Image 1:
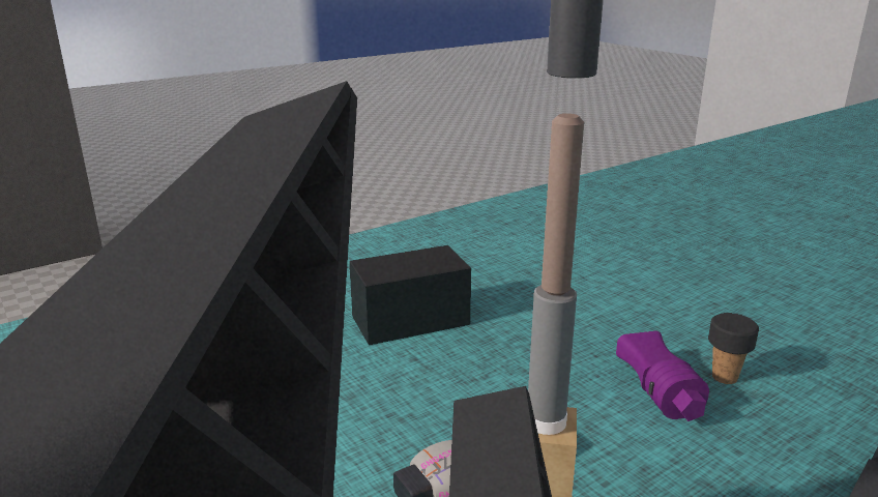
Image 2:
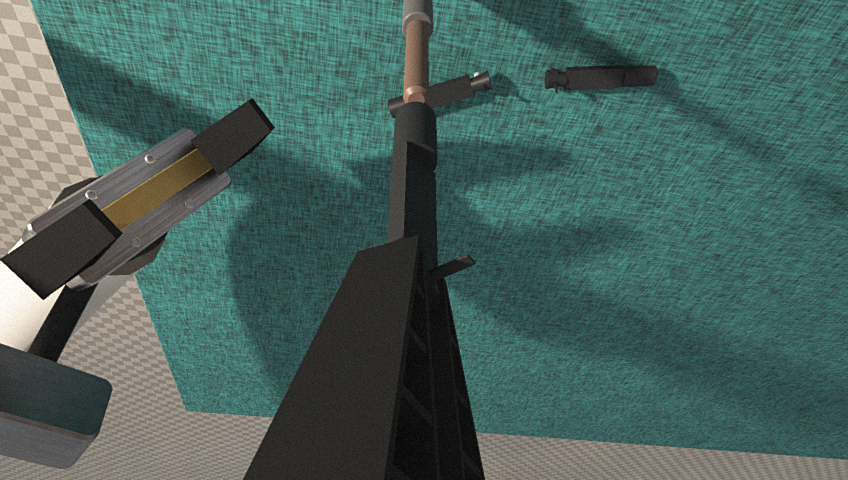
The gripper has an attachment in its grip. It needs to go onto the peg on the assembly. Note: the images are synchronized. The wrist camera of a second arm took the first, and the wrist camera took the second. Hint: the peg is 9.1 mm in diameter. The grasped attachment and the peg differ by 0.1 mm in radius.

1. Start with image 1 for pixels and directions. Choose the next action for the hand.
It's lined up and straight, so slide it straight on.
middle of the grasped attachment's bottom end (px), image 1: [571, 73]
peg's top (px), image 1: [568, 115]
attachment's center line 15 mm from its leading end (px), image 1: [575, 17]
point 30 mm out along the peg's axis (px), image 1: [576, 4]
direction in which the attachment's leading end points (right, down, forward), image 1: [0.00, 0.91, 0.40]
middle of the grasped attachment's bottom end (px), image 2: [415, 119]
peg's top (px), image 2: [416, 99]
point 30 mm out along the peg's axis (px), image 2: [415, 152]
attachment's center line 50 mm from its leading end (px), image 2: [413, 226]
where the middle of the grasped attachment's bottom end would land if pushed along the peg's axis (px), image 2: [416, 99]
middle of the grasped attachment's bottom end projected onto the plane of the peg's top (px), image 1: [568, 115]
